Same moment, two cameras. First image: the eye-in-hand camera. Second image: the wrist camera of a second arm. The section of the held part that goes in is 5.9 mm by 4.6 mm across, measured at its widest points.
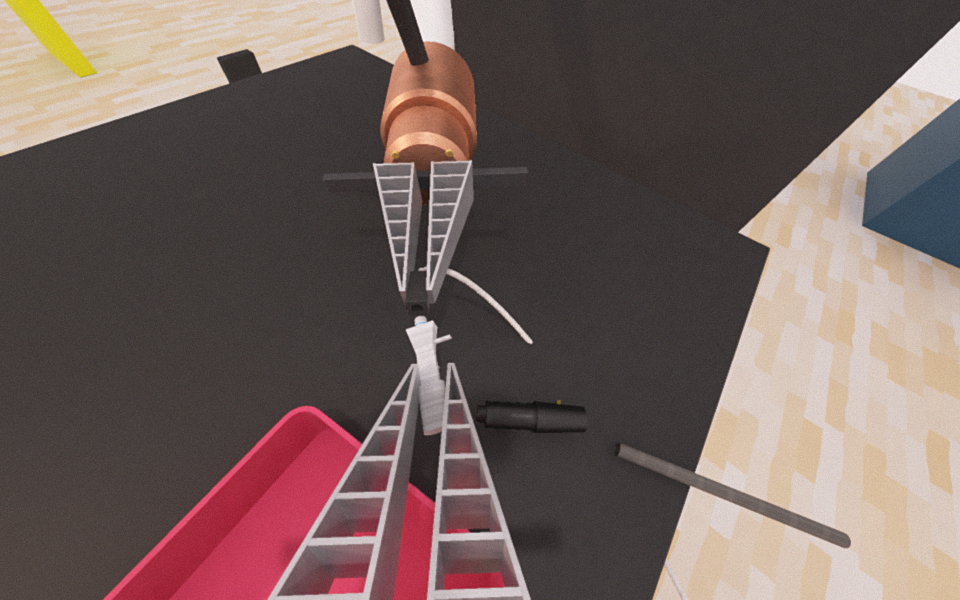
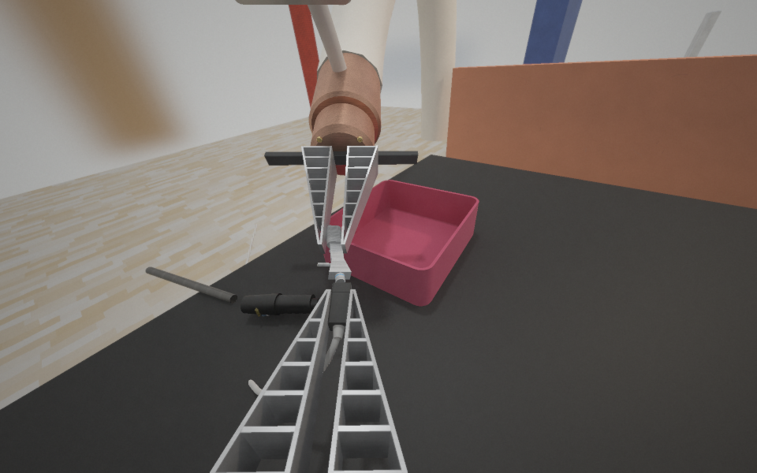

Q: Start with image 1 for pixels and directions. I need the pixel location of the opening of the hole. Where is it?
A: (416, 308)
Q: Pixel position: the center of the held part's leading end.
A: (420, 319)
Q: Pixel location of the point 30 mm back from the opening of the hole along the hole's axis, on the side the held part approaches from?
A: (409, 357)
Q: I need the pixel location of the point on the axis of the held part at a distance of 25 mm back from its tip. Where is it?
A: (427, 364)
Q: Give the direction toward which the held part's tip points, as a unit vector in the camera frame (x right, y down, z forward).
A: [-0.24, -0.79, 0.57]
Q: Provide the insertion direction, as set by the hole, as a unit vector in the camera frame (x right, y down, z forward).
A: [-0.03, -0.70, 0.71]
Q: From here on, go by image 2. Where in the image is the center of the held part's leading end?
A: (340, 282)
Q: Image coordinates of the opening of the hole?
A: (342, 287)
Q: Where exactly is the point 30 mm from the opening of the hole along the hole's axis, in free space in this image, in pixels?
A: (346, 247)
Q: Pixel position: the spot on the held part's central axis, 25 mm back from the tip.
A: (336, 254)
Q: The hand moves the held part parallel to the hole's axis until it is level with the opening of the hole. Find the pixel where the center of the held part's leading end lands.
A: (339, 289)
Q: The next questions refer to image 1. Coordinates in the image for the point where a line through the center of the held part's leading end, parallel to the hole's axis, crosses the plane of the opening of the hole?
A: (421, 312)
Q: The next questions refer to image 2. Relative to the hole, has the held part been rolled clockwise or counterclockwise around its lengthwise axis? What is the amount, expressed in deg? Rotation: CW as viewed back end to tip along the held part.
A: Hard to tell from this view: probably between 10° clockwise and 18° counterclockwise. I'd look again from closer, or from another side.
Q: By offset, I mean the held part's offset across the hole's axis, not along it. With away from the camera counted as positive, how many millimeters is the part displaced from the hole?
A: 3.0 mm
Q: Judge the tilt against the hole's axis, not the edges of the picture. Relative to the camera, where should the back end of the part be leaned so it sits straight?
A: Toward the camera
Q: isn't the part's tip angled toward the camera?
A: yes
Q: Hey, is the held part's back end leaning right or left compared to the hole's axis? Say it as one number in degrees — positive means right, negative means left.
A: -10
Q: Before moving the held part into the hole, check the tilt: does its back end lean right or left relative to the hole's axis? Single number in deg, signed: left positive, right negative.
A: 10
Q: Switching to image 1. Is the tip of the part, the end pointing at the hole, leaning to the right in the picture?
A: No
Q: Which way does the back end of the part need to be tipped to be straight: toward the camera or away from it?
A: The back end needs to be tipped toward the camera.
